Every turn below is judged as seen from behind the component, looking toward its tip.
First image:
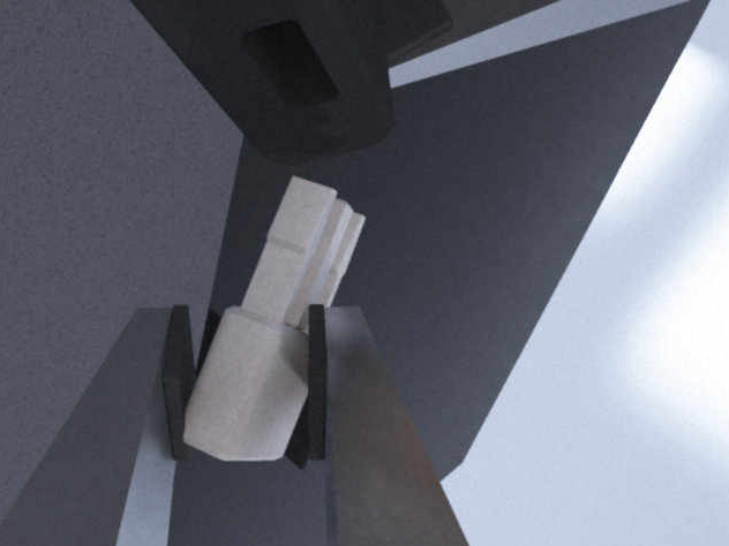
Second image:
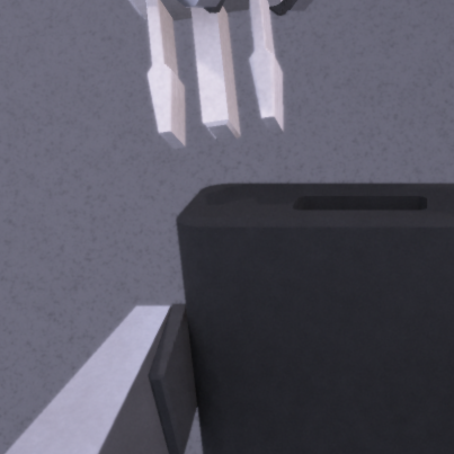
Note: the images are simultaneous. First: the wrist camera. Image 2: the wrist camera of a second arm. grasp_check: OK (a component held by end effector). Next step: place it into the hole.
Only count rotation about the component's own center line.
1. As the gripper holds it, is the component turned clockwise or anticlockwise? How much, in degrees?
21.8 degrees anticlockwise
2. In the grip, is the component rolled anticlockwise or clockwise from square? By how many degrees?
21.8 degrees anticlockwise
